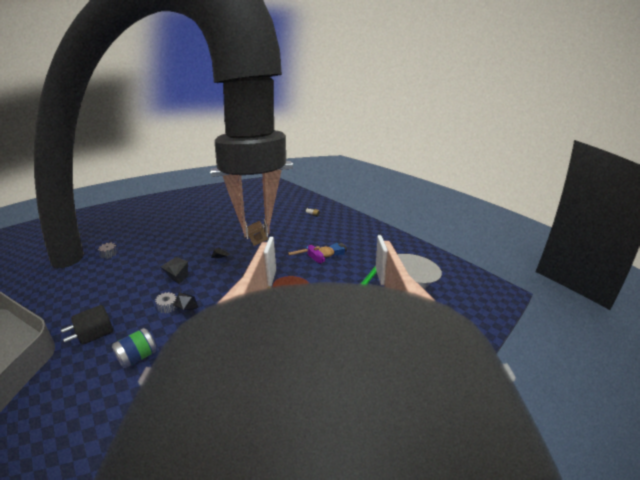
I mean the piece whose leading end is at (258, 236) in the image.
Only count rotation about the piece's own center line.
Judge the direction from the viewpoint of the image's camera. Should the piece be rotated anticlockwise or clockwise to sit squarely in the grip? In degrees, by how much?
19.8° clockwise

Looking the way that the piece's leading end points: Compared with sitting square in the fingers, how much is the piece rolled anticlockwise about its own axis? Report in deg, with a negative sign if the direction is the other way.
-19.8

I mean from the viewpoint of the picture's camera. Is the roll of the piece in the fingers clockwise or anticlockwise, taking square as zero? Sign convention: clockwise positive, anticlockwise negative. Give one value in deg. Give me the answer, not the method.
-19.8
